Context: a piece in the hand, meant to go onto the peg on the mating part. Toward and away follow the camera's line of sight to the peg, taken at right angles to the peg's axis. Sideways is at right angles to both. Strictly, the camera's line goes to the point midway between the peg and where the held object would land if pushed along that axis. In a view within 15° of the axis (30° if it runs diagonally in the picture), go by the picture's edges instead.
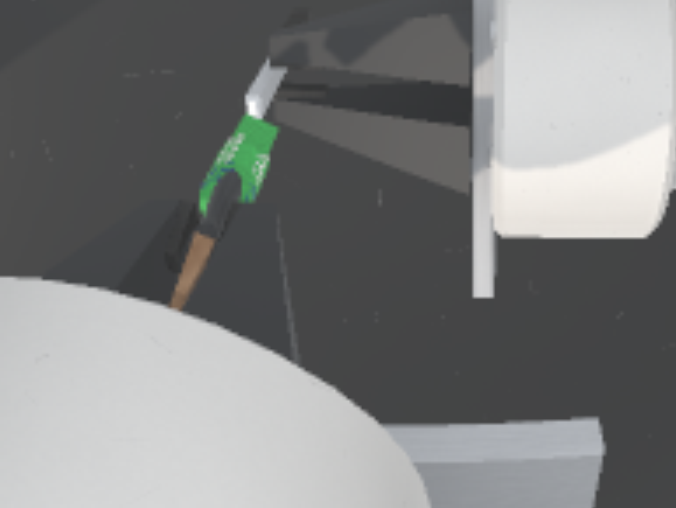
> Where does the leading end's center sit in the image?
(254, 139)

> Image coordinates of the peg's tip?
(252, 108)

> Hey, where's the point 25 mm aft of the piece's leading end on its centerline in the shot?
(229, 190)

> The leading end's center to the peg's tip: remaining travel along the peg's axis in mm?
13.7 mm

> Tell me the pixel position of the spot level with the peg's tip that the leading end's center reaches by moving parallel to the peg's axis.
(265, 116)

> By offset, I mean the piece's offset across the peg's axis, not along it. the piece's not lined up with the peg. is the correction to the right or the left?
to the left

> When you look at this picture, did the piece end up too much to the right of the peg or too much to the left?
right

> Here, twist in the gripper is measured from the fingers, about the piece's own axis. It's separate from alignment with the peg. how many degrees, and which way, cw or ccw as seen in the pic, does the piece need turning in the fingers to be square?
25° ccw

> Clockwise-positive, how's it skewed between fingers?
+25°

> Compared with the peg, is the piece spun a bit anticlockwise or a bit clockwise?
clockwise

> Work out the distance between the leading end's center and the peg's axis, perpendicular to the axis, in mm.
3.7
